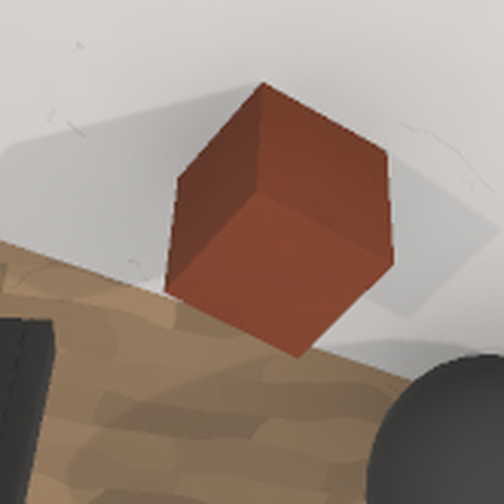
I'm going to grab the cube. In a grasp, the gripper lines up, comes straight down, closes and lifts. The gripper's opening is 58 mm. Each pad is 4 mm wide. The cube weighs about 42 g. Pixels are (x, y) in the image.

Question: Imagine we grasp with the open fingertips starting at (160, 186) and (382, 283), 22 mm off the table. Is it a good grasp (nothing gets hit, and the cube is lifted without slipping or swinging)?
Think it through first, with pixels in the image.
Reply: Way in: clear.
The fingers overlap it by 14 mm from their tips.
Width at the pads: 35 mm
Once gripped, the pads press on it about 5° from head-on.
Weight: about 42 g
Center of mass: (280, 218), 2 mm horizontally from the middle of where it's gripped
The pads can hold that.
Answer: Yes
